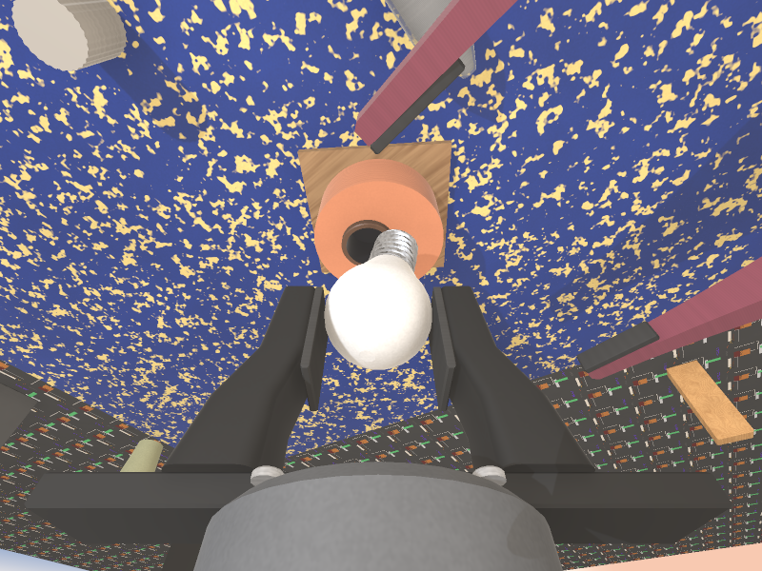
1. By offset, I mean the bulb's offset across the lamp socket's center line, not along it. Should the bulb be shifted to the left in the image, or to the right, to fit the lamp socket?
It should be shifted to the left.

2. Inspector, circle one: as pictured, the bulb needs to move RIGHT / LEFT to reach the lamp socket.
Left

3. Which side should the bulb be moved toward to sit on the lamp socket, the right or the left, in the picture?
left

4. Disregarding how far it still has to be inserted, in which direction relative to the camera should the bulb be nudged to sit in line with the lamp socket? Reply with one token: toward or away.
away

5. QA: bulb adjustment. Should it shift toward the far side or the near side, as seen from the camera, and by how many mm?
Far side, 7 mm

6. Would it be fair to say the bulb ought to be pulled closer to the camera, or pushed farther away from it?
pushed

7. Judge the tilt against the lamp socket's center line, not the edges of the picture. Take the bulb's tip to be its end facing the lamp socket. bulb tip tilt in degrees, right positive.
11
